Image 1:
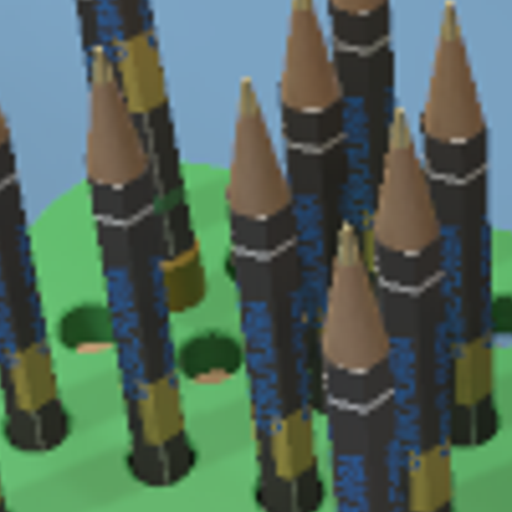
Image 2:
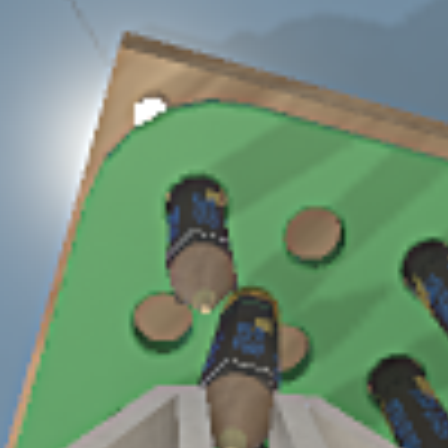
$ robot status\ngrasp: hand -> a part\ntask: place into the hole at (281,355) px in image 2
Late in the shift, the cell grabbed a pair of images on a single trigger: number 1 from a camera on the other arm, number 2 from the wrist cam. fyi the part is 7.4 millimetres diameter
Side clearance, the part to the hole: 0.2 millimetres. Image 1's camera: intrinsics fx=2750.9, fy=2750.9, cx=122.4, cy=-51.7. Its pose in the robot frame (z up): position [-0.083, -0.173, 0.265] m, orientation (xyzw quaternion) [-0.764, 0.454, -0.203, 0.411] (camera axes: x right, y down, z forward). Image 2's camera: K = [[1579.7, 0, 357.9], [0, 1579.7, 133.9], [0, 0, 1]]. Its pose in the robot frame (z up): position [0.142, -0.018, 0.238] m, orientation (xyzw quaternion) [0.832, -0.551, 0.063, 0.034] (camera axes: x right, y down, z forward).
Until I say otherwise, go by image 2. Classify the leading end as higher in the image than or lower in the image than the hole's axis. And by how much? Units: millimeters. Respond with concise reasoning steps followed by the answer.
Leading end at [251, 313], hole at [281, 355]
Gap along the axis ≈ 3.4 mm
Pushed straight in, it lands at [249, 308]
Its miss has a component of 48.0 px up in the image
Scale that way ≈ 7.49 px/mm
Offset = 48.0 / 7.49 = 6.4 mm
=> Higher, 6.4 mm

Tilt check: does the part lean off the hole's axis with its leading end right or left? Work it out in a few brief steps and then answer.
Leading end at [251, 313]
50 mm back along its center line: [243, 369]
If it were straight, that would be at [274, 418]
The difference has a component of 30.8 px left
At about 10.27 px/mm, that's 30.8 / 10.27 = 3.0 mm
Its rear end leans asin(3.0 / 50) = 3° that way, so its leading end points right
=> Right

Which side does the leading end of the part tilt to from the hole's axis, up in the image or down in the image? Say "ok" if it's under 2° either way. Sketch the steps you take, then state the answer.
Leading end at [251, 313]
50 mm back along its center line: [243, 369]
If it were straight, that would be at [274, 418]
The difference has a component of 48.7 px up in the image
At about 10.06 px/mm, that's 48.7 / 10.06 = 4.8 mm
Its rear end leans asin(4.8 / 50) = 6° that way, so its leading end points down in the image
=> Down
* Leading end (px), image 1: [178, 297]
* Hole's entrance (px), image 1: [210, 356]
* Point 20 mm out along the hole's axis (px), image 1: [195, 244]
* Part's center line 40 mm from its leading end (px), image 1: [128, 40]
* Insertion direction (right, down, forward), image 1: [0.11, 0.75, 0.66]
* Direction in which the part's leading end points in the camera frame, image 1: [0.15, 0.81, 0.57]
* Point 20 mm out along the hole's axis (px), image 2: [292, 394]
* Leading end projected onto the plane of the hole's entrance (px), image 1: [181, 315]
